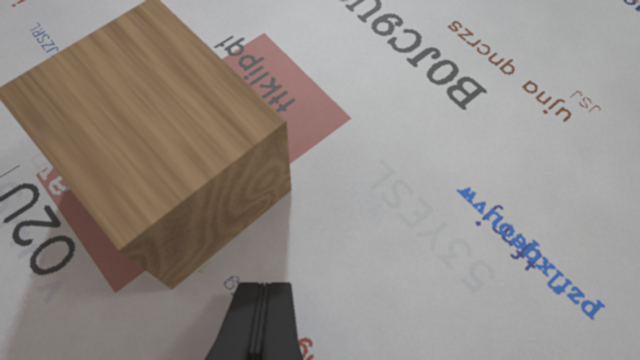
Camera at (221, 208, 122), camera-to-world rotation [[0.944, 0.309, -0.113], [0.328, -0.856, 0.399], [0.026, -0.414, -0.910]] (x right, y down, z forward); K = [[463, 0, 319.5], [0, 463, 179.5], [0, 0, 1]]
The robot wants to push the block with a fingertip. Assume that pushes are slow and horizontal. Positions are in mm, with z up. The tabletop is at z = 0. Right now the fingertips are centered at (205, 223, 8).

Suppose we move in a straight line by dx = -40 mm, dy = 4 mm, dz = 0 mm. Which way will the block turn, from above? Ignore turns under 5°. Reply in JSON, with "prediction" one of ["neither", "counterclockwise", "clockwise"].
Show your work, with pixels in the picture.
The push goes from (265, 299) to (125, 229).
In the picture, it goes mostly left.
The center of mass is at (163, 147). Projected to the push's height, it's at (174, 166).
The push's line passes below the center of mass.
Pushing left, below the center of mass, turns it clockwise.
Answer: {"prediction": "clockwise"}
